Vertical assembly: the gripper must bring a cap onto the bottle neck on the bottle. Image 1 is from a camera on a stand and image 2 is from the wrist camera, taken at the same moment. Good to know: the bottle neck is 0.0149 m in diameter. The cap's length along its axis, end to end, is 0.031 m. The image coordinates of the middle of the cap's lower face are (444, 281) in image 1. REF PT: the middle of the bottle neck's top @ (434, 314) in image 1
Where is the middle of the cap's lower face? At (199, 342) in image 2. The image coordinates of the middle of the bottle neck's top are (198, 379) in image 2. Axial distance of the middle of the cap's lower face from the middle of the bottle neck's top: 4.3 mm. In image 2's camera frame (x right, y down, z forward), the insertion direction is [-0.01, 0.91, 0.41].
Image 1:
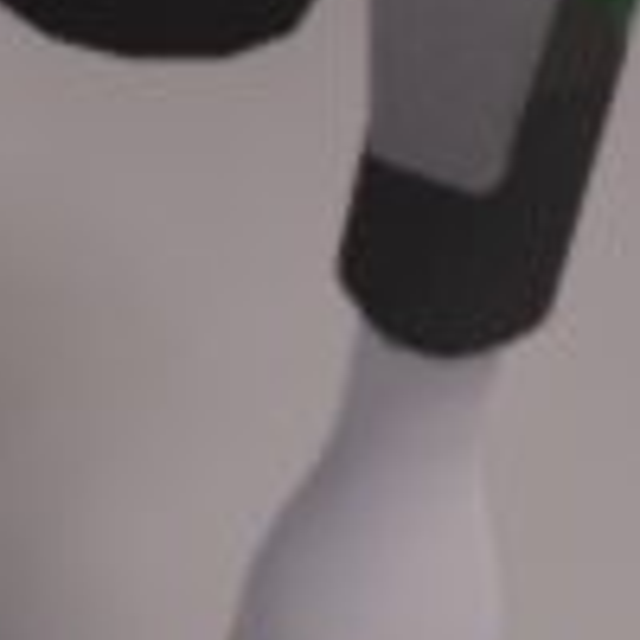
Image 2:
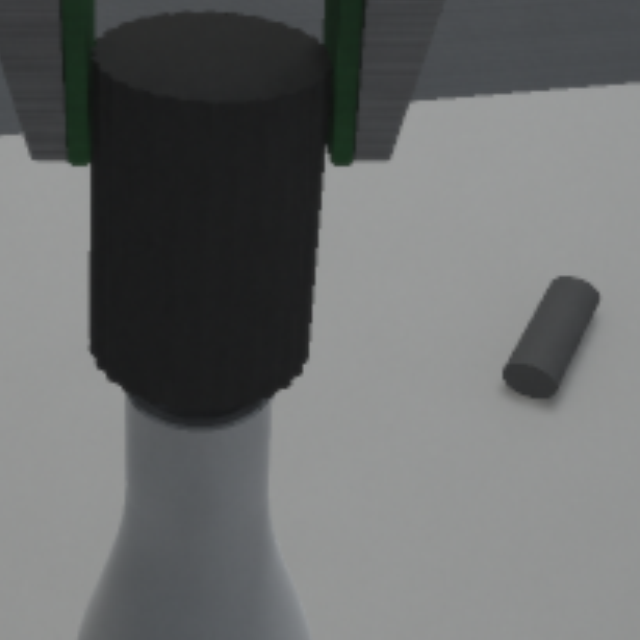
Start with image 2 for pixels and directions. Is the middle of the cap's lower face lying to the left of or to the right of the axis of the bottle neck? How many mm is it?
0.0 mm

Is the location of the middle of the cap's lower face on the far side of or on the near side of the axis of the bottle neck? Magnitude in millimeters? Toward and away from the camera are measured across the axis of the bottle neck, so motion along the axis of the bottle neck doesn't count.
Far side, 0.2 mm

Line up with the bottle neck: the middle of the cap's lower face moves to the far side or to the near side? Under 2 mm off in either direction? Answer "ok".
ok

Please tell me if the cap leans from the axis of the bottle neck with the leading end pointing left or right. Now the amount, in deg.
Left, 1°

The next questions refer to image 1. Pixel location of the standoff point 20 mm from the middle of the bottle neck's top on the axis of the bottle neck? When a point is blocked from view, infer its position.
(471, 150)

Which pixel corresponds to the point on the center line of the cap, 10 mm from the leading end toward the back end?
(464, 201)

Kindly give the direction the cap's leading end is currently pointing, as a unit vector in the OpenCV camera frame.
[-0.01, 0.74, 0.68]

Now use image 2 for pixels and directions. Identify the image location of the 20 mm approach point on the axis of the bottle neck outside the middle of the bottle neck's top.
(201, 205)

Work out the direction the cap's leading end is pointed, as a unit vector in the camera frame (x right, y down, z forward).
[-0.04, 0.92, 0.38]

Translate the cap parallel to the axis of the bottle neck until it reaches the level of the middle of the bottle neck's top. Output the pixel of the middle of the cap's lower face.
(198, 377)

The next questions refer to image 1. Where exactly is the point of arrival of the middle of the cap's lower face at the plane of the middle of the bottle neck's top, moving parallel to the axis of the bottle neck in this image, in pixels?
(436, 315)
